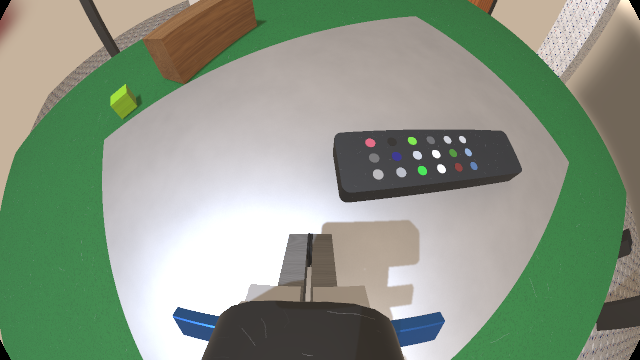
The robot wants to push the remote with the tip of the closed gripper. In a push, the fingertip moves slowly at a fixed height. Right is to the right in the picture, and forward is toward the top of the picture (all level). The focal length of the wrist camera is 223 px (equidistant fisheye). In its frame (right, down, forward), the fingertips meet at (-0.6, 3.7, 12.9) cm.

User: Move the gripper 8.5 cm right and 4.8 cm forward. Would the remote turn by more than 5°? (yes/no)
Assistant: yes

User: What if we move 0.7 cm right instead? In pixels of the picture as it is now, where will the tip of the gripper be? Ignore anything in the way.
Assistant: (322, 242)

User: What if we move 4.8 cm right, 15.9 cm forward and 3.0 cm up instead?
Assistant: (368, 46)
